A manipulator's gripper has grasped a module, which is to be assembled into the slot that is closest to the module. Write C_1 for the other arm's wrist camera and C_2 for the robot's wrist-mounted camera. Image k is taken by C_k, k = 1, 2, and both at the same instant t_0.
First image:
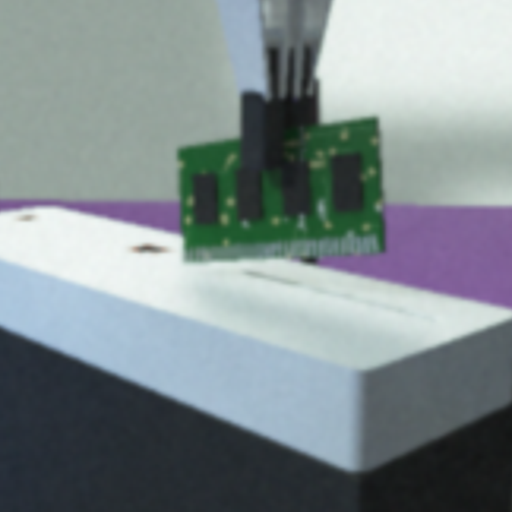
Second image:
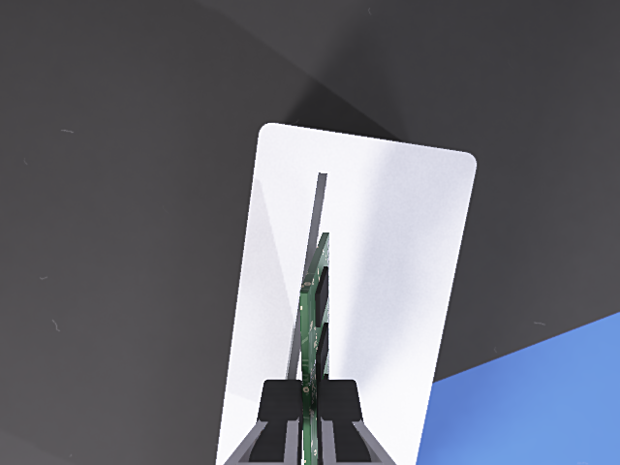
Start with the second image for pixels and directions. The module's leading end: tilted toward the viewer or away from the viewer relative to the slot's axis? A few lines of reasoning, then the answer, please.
If it were straight, the module would be seen about 22° from end-on
It's seen about 33° from end-on
Its tail end leans 33 - 22 = 11° away from the viewer, so its leading end points toward the viewer
Final answer: toward
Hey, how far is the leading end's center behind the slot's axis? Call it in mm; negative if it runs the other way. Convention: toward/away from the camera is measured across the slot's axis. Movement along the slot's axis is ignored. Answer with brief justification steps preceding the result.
The second image: leading end at x=326, y=340, slot at x=306, y=285
The first image: leading end at x=276, y=259, slot at x=330, y=292
Let g be the gap along the axis, d the offset away from the second image's camera, and s the offset to the right in the second image
s ≈ 4.7 mm
In the second image it looks 13.8 mm out along the axis: 0.28 g + 0.96 d - 0.06 s = 13.8
In the first image it looks 7.7 mm out along the axis: 0.97 g + 0.13 d - 0.22 s = 7.7
Solving: g = 7.3 mm, d = 12.5 mm
Final answer: +12.5
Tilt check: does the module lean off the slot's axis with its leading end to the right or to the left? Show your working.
Leading end at x=326, y=340
30 mm back along its center line: x=307, y=422
If it were straight, that would be at x=331, y=399
The difference has a component of 25.0 px to the left
At about 5.03 px/mm, that's 25.0 / 5.03 = 5.0 mm
Its tail end leans asin(5.0 / 30) = 10° that way, so its leading end points to the right
Final answer: right
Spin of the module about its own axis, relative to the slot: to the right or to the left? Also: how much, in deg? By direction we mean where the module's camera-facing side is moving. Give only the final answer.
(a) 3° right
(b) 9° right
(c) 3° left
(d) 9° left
d
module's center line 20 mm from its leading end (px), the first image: x=272, y=176
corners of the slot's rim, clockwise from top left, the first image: x=240, y=272, x=247, y=270, x=439, y=317, x=432, y=319
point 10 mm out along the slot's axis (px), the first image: x=331, y=252
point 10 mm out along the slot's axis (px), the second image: x=305, y=297
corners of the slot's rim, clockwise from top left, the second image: x=318, y=172, x=328, y=174, x=294, y=390, x=285, y=389
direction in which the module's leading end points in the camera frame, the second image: [0.16, -0.35, 0.92]
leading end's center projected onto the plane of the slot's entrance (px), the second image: x=325, y=330
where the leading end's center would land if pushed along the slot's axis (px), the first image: x=276, y=289
